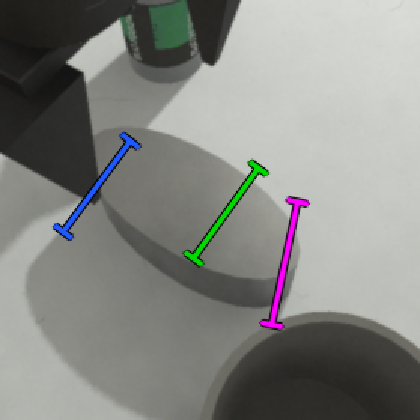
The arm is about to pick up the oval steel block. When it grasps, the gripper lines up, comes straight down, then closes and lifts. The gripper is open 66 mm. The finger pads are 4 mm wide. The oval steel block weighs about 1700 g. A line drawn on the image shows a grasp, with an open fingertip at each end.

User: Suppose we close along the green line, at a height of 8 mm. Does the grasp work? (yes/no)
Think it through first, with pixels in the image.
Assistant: Open fingertips: [193, 258] and [258, 167]
Way in: a finger hits the oval steel block at [192, 233].
Answer: no
